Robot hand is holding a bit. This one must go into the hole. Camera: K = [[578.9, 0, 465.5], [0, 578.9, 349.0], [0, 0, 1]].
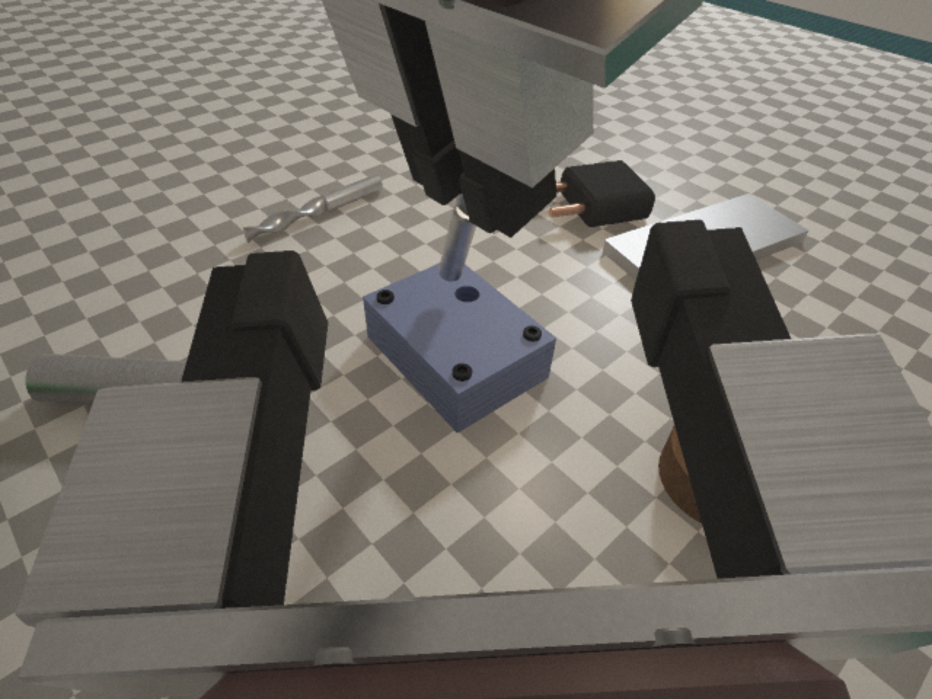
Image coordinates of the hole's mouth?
(467, 294)
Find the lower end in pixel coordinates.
(449, 273)
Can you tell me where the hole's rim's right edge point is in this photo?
(479, 294)
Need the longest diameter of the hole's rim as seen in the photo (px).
25 px
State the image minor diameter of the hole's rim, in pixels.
16 px
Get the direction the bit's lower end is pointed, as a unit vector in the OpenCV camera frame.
[-0.19, 0.47, 0.86]
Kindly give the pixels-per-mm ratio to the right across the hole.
2.9
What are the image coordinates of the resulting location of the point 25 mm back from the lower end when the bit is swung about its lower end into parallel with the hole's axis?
(450, 206)
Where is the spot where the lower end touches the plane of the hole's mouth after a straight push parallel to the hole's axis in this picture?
(449, 290)
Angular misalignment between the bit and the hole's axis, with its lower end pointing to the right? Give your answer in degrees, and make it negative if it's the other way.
-9
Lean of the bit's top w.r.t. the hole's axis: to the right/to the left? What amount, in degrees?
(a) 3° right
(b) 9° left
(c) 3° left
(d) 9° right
d
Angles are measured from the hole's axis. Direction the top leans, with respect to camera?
Toward the camera.
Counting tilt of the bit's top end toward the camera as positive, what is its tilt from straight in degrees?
16°
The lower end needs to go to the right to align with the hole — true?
yes
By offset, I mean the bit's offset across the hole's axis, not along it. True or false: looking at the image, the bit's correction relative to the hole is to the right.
True
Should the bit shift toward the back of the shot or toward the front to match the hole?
Toward the front
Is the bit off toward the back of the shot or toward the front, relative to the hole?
Toward the back
